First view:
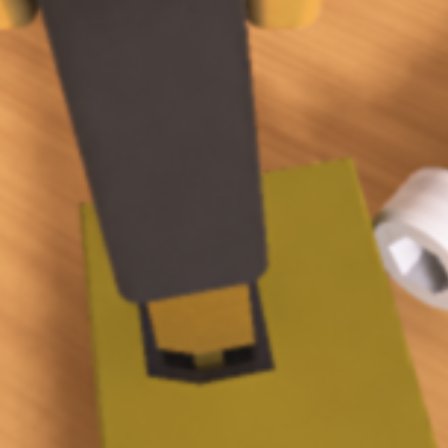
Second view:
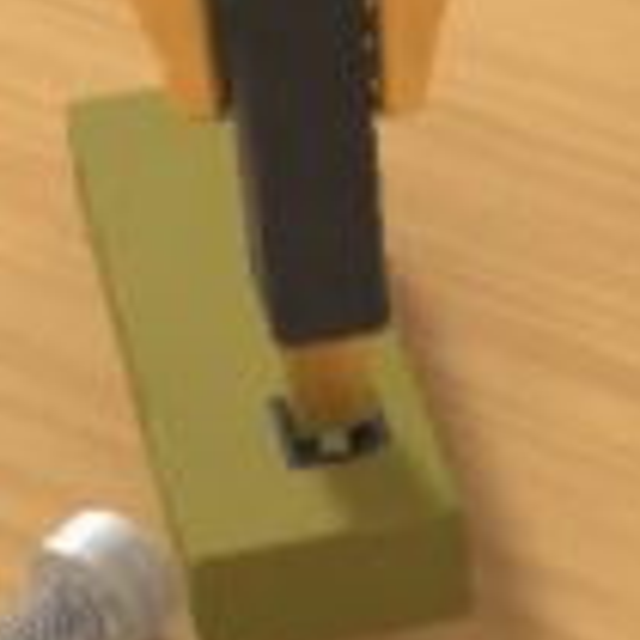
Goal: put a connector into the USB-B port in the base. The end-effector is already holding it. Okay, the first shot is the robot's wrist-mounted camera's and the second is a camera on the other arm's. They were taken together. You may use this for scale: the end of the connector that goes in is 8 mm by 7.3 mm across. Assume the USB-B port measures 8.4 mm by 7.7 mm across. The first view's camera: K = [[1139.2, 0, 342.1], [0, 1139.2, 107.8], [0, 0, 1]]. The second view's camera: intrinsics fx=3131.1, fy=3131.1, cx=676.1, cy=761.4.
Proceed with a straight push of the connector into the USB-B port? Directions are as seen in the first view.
Yes. It's lined up and straight, so guide it straight in.
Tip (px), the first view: (200, 310)
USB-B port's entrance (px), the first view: (203, 324)
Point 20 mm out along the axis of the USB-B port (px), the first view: (176, 169)
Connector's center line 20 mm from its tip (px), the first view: (172, 150)
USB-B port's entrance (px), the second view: (331, 424)
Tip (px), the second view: (329, 406)
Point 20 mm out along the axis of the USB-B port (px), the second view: (314, 247)
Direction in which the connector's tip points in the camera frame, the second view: [-0.01, 0.69, 0.72]
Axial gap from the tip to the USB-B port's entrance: 2.2 mm
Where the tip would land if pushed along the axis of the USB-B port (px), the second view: (331, 424)
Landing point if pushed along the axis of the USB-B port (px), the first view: (203, 324)
